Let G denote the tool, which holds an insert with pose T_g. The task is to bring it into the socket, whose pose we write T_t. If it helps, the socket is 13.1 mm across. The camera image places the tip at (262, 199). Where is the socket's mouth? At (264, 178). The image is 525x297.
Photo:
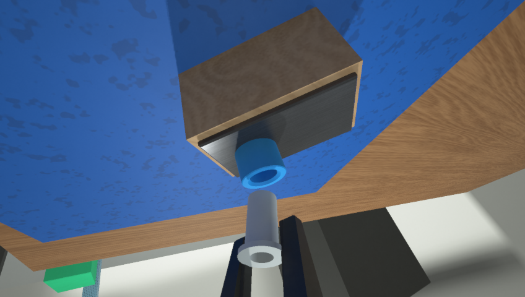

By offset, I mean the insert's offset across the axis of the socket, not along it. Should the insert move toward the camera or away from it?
toward

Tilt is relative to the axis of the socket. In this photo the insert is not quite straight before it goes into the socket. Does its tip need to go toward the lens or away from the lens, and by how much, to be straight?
Toward the lens, 20.6°

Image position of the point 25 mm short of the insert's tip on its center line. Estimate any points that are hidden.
(261, 256)

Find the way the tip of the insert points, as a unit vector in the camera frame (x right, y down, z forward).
[0.00, -0.63, 0.77]

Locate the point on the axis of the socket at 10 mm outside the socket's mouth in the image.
(271, 198)

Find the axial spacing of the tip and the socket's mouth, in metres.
0.0083 m

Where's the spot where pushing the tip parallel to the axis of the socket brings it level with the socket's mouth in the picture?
(257, 182)
